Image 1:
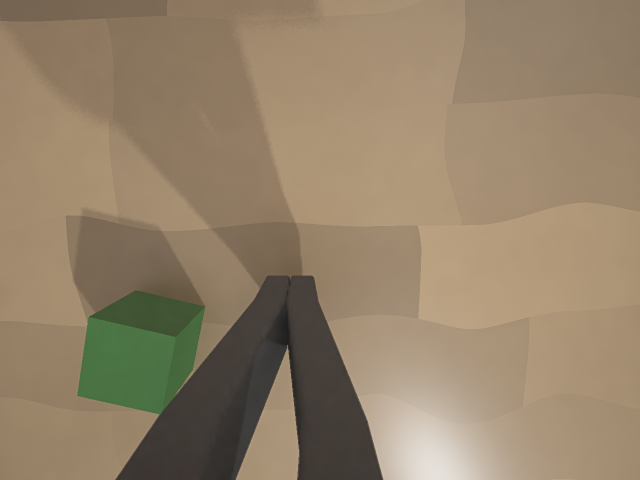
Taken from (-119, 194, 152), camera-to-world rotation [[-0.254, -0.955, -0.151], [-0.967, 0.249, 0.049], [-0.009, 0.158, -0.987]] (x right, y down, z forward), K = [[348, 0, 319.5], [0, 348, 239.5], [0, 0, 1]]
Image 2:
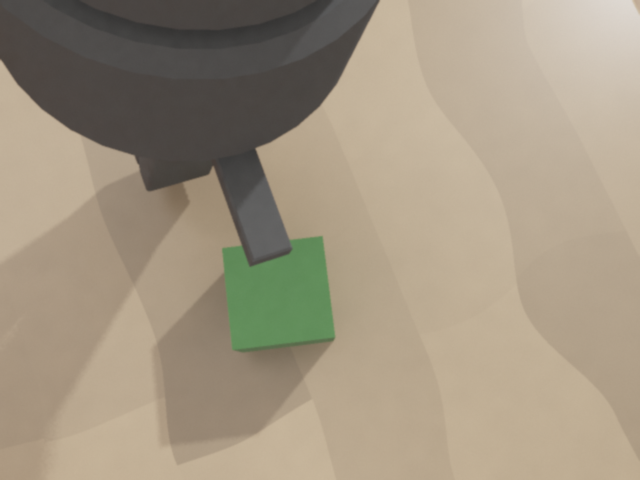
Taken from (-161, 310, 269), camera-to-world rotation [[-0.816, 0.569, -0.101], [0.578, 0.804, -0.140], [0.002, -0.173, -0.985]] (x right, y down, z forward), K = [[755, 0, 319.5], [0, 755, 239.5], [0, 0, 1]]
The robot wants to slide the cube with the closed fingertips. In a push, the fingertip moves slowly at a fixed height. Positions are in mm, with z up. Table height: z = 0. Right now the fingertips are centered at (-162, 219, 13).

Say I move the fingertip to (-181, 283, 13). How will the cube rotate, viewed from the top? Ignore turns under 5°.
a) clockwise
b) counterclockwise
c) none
a

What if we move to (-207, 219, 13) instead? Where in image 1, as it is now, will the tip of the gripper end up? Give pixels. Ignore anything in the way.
(318, 397)

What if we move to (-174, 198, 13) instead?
(347, 314)
